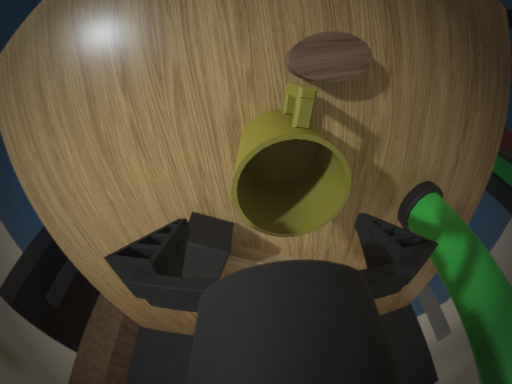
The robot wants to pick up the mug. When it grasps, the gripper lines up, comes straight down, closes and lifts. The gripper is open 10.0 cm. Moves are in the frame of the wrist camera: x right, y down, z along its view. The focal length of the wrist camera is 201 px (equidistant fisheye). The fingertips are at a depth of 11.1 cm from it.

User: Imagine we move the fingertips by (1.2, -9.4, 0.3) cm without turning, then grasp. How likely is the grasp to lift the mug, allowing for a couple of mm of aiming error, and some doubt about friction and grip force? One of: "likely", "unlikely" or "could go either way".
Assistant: could go either way

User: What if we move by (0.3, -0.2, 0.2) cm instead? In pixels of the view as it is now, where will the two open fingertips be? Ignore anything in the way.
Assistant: (194, 220) and (358, 215)

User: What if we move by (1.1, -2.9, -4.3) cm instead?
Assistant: (178, 164) and (417, 164)
